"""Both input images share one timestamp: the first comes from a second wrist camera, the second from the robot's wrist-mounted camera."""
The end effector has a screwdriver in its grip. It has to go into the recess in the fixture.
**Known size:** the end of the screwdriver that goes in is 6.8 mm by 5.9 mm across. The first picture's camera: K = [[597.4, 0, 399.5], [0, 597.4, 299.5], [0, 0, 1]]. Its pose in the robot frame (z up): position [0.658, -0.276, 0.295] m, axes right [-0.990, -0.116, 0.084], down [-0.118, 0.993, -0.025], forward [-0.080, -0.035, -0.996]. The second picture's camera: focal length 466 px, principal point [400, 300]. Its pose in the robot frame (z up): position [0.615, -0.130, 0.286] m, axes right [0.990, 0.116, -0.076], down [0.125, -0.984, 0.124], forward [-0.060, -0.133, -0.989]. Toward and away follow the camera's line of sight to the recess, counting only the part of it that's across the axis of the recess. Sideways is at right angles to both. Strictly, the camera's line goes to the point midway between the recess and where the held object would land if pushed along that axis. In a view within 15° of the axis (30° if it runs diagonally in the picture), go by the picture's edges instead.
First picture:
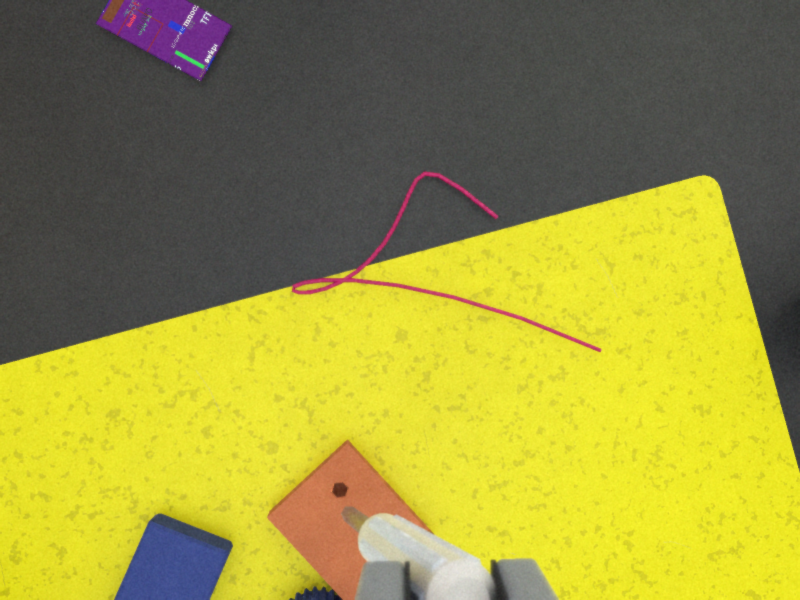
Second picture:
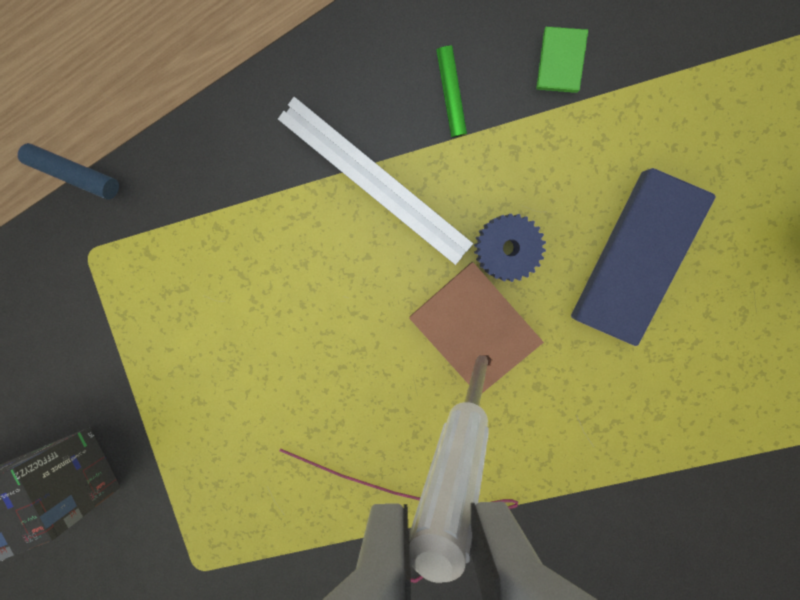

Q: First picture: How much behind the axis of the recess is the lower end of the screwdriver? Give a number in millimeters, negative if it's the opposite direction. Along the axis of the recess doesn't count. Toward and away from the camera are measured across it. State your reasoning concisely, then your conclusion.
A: The first picture: tip at [348, 513], recess at [339, 490]
The second picture: tip at [482, 360], recess at [485, 360]
Let g be the gap along the axis, d the offset away from the first picture's camera, and s the offset to the right in the first picture
s ≈ 4.1 mm
In the first picture it looks 9.5 mm out along the axis: 0.28 g + 0.96 d - 0.02 s = 9.5
In the second picture it looks -1.1 mm out along the axis: 0.27 g - 0.87 d - 0.41 s = -1.1
Solving: g = 17.7 mm, d = 4.8 mm
Final answer: 4.8

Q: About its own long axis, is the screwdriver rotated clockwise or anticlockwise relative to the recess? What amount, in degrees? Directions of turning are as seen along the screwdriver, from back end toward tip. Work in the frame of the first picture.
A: clockwise, 18°

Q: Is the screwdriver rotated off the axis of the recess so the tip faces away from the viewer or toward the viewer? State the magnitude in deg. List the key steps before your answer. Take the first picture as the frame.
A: Tip at [348, 513]
50 mm back along its center line: [374, 533]
If it were straight, that would be at [347, 561]
The difference has a component of 25.9 px toward the viewer
At about 2.89 px/mm, that's 25.9 / 2.89 = 9.0 mm
Its back end leans asin(9.0 / 50) = 10° that way, so its tip points away from the viewer
Final answer: away, 10°
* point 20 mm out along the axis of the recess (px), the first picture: [339, 503]
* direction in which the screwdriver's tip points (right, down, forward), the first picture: [-0.26, 0.20, 0.94]
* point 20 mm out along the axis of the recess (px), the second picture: [489, 370]
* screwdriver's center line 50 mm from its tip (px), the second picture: [471, 405]
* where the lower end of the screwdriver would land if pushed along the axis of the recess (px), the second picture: [479, 352]
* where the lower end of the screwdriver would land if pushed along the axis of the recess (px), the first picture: [348, 500]

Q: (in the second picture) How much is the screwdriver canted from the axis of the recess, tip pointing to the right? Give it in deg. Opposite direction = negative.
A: 14

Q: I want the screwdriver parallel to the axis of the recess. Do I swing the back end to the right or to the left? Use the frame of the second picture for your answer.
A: right
